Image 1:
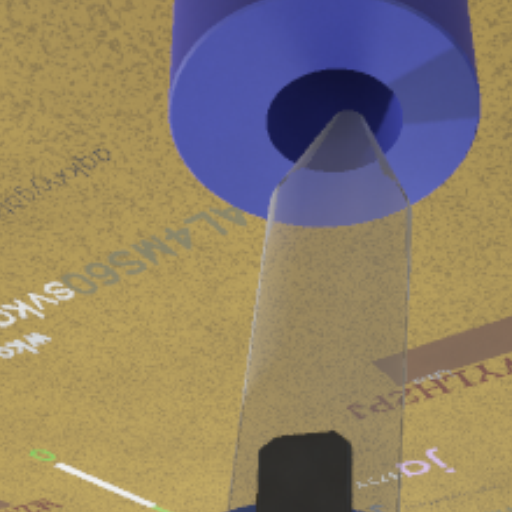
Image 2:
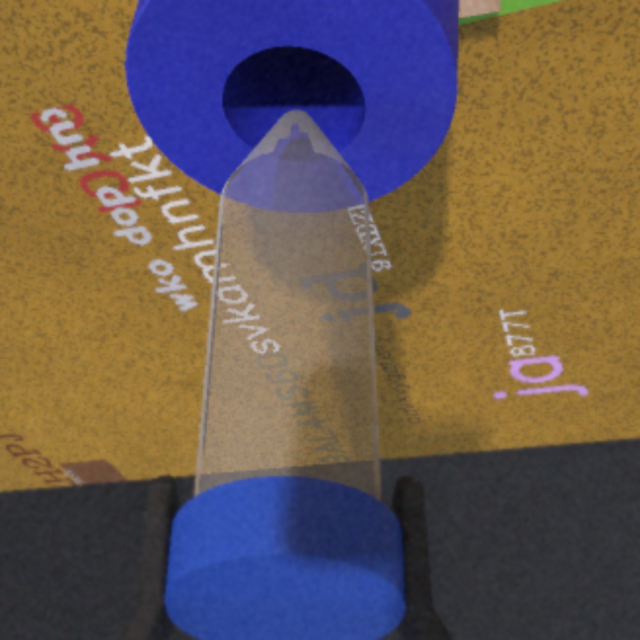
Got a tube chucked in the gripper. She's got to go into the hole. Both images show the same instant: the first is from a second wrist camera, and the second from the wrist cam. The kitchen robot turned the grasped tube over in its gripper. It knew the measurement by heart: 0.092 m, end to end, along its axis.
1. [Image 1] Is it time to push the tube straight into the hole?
No. Tilt the tube's rear end 6 degrees right and 4 degrees away from the camera, pivoting on its leading end. Move the tube 3 mm left and 1 mm away from the camera. Then guide it straight in.
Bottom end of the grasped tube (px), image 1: (349, 124)
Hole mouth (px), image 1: (334, 124)
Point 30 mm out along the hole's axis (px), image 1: (340, 259)
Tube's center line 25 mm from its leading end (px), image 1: (339, 230)
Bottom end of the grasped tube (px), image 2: (296, 125)
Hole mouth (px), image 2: (293, 107)
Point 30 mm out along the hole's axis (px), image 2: (275, 241)
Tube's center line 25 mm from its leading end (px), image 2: (293, 224)
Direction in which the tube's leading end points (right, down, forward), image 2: [0.02, -0.83, 0.55]
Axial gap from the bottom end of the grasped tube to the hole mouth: 1 mm
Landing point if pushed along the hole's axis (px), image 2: (296, 120)
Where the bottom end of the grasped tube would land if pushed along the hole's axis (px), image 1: (348, 119)
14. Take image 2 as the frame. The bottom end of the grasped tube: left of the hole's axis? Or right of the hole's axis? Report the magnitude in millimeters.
1 mm right
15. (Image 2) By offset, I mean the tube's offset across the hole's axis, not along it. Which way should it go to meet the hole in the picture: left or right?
Left
